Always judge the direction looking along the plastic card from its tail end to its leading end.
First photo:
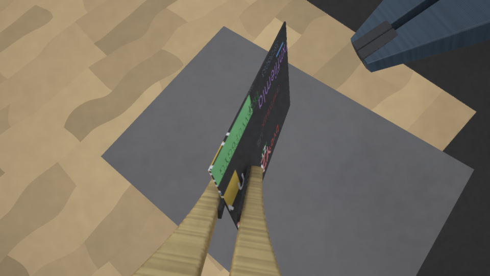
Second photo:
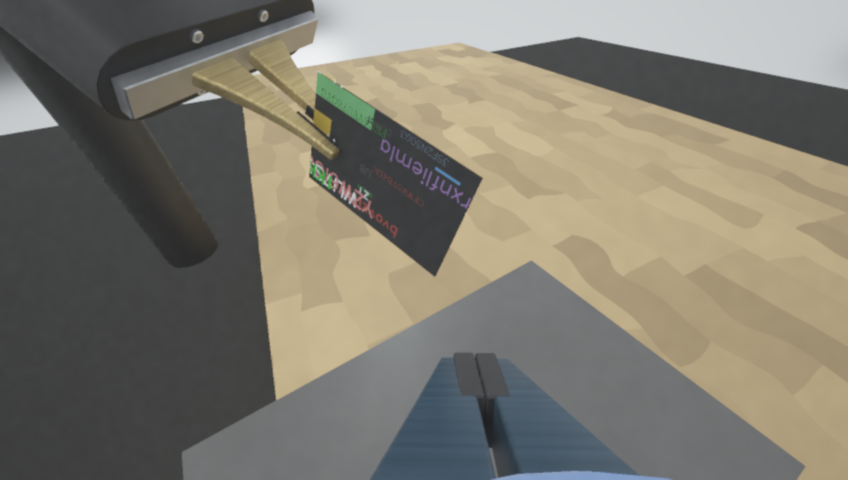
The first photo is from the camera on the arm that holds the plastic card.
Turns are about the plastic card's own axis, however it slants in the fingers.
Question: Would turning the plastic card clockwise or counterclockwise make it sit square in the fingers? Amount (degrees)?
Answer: Clockwise, 11 degrees

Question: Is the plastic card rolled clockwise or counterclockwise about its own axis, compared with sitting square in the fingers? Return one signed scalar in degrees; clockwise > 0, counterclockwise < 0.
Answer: -11
